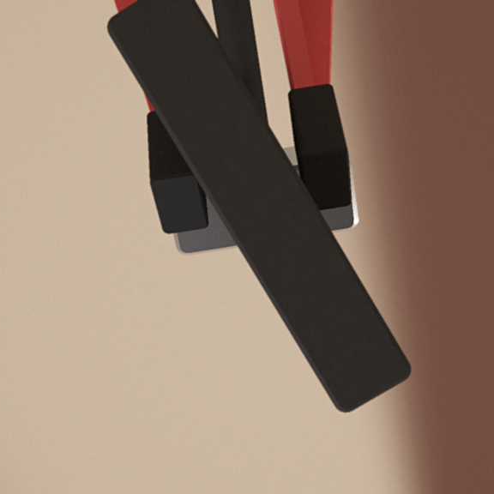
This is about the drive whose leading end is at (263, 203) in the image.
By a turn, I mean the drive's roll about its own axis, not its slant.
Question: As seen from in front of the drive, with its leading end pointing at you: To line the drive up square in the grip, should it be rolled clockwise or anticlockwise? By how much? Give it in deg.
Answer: clockwise, 22°
